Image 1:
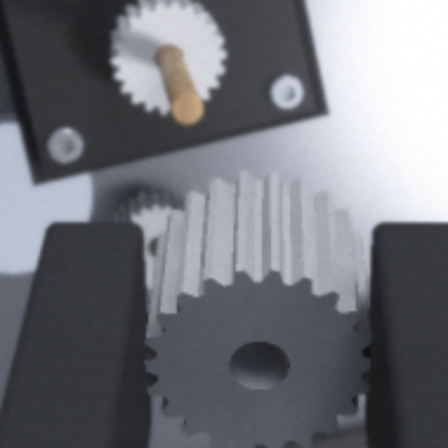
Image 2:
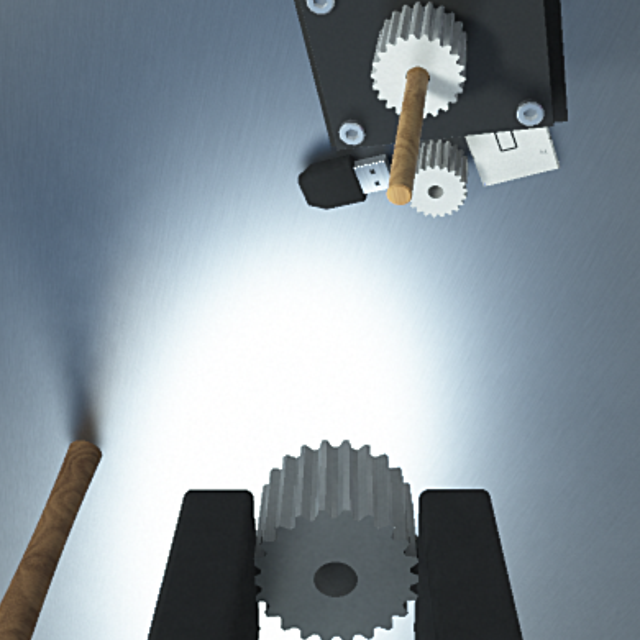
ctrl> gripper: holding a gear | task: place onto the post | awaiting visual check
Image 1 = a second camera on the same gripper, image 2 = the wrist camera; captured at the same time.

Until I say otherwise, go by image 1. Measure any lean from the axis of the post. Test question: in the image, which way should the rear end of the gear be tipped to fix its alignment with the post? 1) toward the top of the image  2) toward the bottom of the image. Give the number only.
1

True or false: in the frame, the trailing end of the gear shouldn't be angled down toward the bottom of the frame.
True

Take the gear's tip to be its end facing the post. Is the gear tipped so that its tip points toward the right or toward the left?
Its tip points toward the right.

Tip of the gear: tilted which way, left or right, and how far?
7.2° to the right

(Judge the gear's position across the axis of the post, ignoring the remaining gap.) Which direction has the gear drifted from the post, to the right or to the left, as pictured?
It has drifted to the right.

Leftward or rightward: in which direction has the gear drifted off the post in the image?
Rightward
